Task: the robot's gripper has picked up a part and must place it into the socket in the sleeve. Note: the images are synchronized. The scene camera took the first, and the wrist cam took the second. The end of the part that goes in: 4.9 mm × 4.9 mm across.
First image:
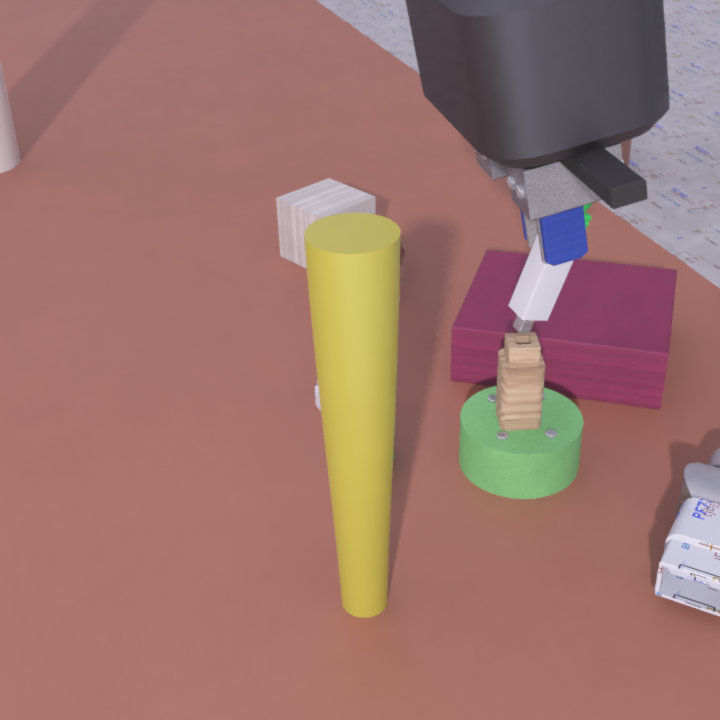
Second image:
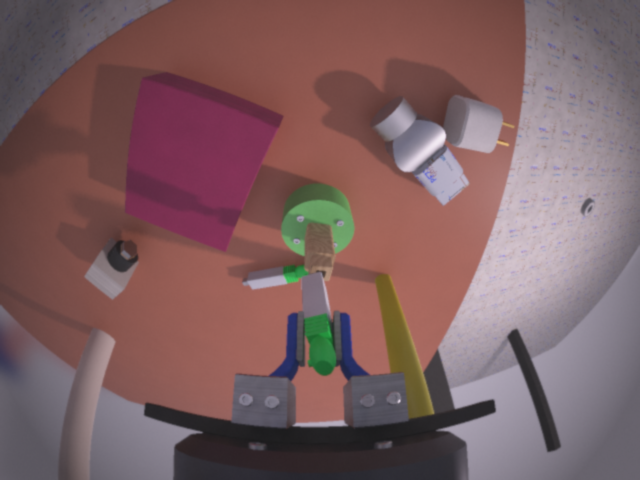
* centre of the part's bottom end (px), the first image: [521, 329]
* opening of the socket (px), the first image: [522, 340]
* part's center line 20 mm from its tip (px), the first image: [541, 280]
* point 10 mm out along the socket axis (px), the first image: [524, 315]
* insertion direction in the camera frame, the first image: [0.03, 0.85, 0.53]
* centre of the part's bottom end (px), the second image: [313, 276]
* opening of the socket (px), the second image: [320, 274]
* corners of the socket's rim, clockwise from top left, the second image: [316, 270], [326, 270], [324, 278], [314, 277]
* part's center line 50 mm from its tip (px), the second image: [321, 349]
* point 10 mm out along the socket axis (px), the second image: [321, 289]
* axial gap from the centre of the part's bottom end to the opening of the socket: 2.2 mm
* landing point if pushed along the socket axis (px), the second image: [313, 273]
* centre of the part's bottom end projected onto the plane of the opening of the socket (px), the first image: [520, 334]
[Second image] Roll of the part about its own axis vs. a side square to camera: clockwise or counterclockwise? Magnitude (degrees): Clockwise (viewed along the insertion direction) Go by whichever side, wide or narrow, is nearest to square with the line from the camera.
Can't tell exactly from this view: somewhere between 13 deg clockwise and 25 deg counterclockwise. I'd look again from closer, or from another side.
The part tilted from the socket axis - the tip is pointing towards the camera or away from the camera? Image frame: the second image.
away
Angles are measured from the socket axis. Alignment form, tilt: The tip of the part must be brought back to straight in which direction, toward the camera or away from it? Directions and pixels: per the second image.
The tip must be brought back 18° toward the camera.
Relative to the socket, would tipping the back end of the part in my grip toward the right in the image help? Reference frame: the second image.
No
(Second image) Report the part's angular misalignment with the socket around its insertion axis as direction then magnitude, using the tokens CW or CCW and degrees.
CCW 23
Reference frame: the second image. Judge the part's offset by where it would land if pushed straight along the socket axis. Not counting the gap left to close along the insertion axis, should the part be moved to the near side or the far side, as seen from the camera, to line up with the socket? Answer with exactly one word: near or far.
far
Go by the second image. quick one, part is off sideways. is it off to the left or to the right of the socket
to the left
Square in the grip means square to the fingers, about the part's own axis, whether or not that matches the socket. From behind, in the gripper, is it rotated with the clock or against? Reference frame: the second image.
against
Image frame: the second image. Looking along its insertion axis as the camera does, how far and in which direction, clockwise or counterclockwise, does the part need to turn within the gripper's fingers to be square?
It needs to turn 14° clockwise in the fingers.
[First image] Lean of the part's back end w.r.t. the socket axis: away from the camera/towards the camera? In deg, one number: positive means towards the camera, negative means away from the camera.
-4
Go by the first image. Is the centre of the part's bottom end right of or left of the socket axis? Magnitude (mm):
left, 0.9 mm
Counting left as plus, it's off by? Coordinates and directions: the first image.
0.9 mm
